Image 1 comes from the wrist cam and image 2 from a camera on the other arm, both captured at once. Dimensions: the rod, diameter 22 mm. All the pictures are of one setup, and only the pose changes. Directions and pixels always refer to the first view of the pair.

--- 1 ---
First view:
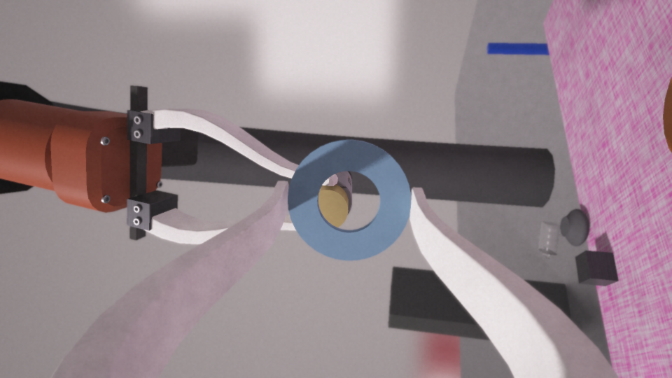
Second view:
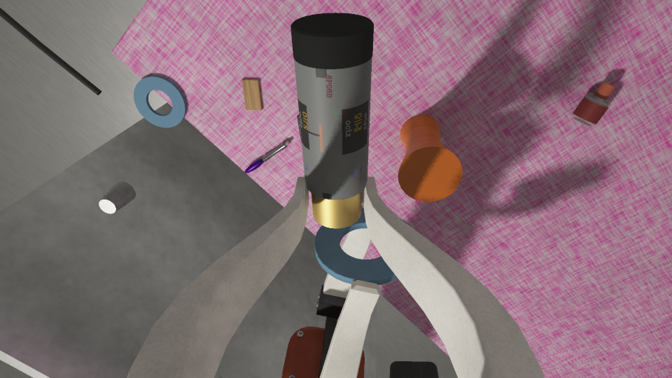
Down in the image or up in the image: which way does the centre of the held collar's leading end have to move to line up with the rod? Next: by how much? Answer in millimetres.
13 mm down
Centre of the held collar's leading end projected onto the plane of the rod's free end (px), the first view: (349, 186)

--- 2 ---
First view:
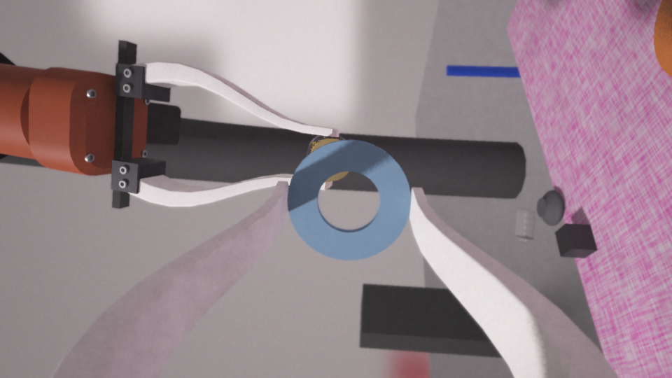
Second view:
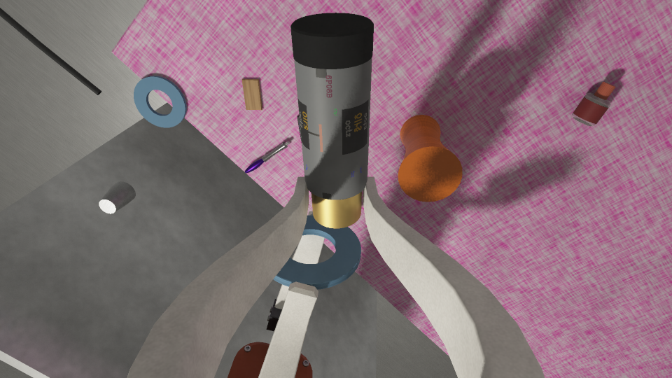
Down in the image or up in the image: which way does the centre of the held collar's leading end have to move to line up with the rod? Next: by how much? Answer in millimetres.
15 mm up
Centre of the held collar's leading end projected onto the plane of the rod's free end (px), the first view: (343, 189)

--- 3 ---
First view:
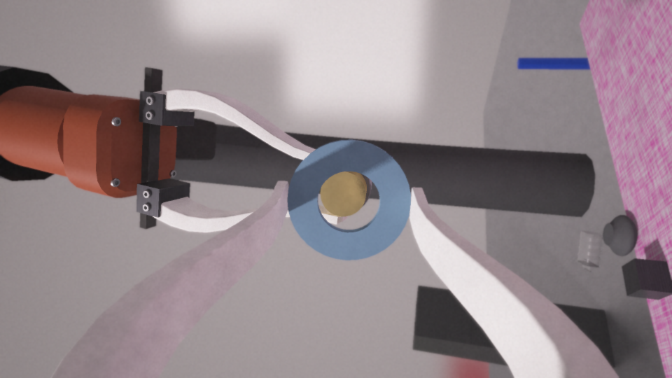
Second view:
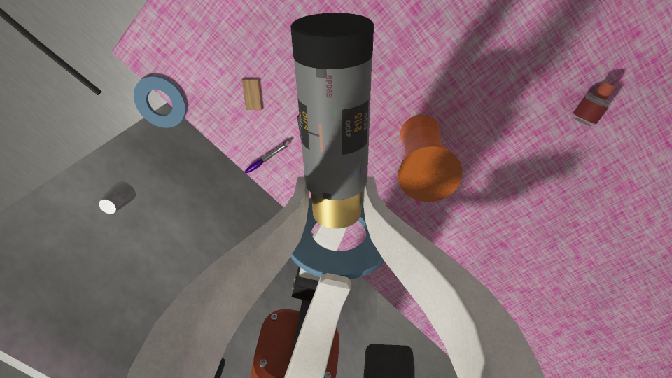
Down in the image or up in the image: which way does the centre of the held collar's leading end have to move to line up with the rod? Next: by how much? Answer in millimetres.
0 mm
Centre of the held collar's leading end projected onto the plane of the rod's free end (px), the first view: (351, 194)

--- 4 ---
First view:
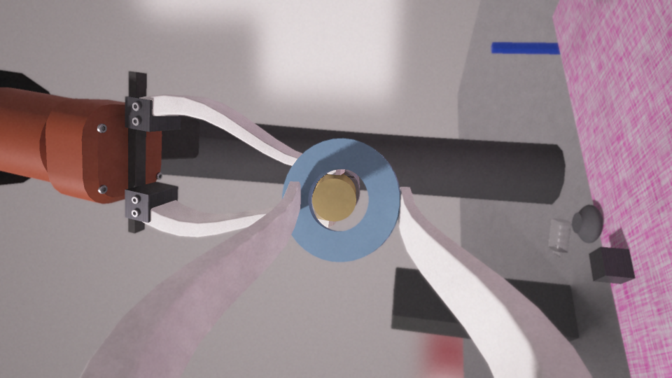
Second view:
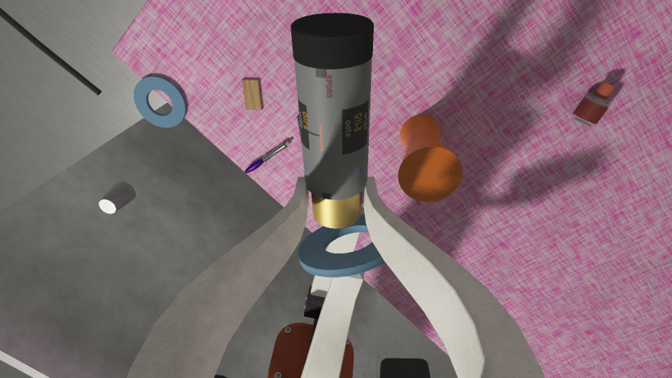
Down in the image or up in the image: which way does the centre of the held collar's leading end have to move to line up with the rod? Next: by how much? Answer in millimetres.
5 mm down
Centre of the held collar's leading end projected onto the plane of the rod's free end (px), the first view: (341, 189)
